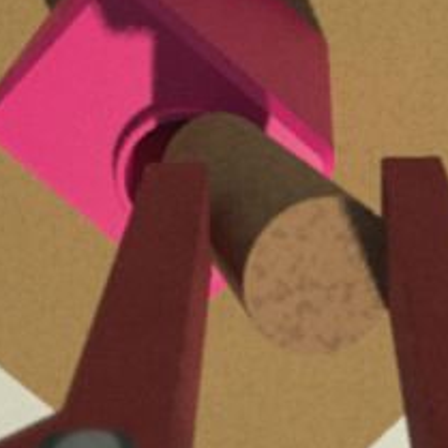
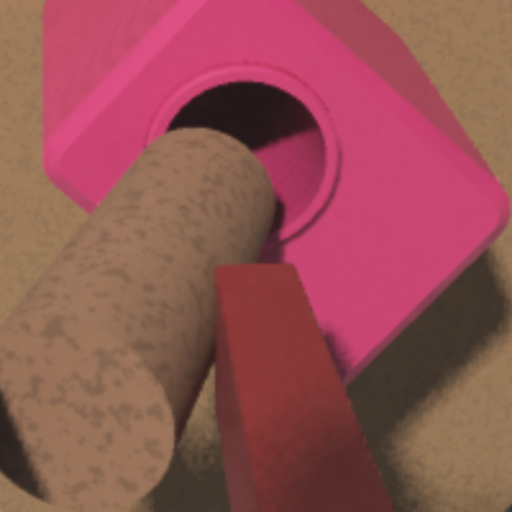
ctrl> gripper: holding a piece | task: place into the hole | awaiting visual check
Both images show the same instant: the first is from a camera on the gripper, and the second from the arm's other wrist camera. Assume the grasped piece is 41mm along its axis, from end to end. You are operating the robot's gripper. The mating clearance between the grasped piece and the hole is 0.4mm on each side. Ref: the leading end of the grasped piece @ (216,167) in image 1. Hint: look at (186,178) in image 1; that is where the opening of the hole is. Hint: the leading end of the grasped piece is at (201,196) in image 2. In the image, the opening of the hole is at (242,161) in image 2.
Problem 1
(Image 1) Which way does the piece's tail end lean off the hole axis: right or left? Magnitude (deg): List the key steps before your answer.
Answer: Tip at (216,167)
30 mm back along its center line: (289,242)
If it were straight, that would be at (198,267)
The difference has a component of 84.4 px right
At about 9.1 px/mm, that's 84.4 / 9.1 = 9.3 mm
Its tail end leans asin(9.3 / 30) = 18° that way, so its tip points left
=> Right, 18°
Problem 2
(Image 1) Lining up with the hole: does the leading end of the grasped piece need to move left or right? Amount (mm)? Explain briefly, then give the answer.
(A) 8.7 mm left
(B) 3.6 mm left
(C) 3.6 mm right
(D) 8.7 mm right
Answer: Tip at (216,167), hole at (186,178)
Gap along the axis ≈ 2.6 mm
Pushed straight in, it lands at (217,159)
Its miss has a component of 26.9 px right
Scale that way ≈ 7.51 px/mm
Offset = 26.9 / 7.51 = 3.6 mm
=> B
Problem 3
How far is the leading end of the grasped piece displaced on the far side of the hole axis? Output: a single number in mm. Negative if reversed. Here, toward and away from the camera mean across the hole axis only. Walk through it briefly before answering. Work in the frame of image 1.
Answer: Image 1: tip at (216,167), hole at (186,178)
Image 2: tip at (201,196), hole at (242,161)
Let g be the gap along the axis, d the offset away from image 1's camera, and s the offset to the right in image 1
s ≈ 3.6 mm
In image 1 it looks -2.3 mm out along the axis: 0.38 g + 0.93 d - 0.02 s = -2.3
In image 2 it looks 2.2 mm out along the axis: 0.36 g - 0.81 d - 0.45 s = 2.2
Solving: g = 2.7 mm, d = -3.5 mm
=> -3.5
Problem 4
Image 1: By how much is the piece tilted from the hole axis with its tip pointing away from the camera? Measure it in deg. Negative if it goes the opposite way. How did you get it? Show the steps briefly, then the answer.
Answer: Tip at (216,167)
30 mm back along its center line: (289,242)
If it were straight, that would be at (198,267)
The difference has a component of 35.7 px towards the camera
At about 8.47 px/mm, that's 35.7 / 8.47 = 4.2 mm
Its tail end leans asin(4.2 / 30) = 8° that way, so its tip points away from the camera
=> +8
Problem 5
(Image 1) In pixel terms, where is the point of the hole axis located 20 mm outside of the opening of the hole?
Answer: (171,241)
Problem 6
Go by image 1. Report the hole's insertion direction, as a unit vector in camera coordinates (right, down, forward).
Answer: [0.01, -0.21, 0.98]
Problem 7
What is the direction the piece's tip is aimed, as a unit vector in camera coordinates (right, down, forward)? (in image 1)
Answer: [-0.32, -0.13, 0.94]
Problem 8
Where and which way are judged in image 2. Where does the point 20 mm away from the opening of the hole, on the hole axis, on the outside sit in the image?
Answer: (266,240)
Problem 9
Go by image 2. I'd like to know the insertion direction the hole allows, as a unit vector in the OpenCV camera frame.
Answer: [-0.03, -0.26, 0.96]
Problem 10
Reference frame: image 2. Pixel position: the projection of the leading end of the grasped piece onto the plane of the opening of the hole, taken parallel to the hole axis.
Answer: (199,186)
